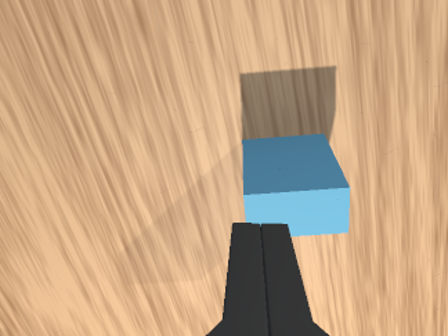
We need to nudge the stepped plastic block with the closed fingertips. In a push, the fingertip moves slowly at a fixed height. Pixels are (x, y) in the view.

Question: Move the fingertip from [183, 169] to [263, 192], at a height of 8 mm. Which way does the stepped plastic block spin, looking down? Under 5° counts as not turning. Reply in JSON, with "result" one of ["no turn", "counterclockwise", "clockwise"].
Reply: {"result": "counterclockwise"}

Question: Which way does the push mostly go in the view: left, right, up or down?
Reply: right
